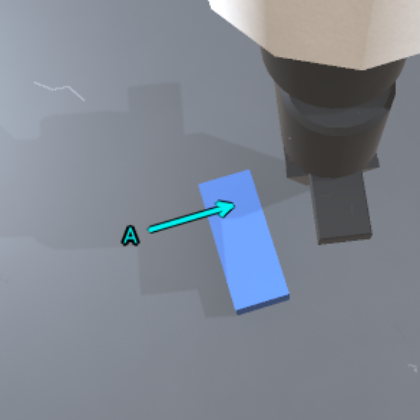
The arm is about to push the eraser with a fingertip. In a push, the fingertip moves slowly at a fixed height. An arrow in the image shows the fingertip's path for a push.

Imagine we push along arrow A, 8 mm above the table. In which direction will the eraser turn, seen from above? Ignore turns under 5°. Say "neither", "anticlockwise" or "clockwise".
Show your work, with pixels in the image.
The push goes from (150, 229) to (230, 205).
In the image, it goes mostly right.
The center of mass is at (243, 242).
The push's line passes above the center of mass.
Pushing right, above the center of mass, turns it clockwise.
Answer: clockwise
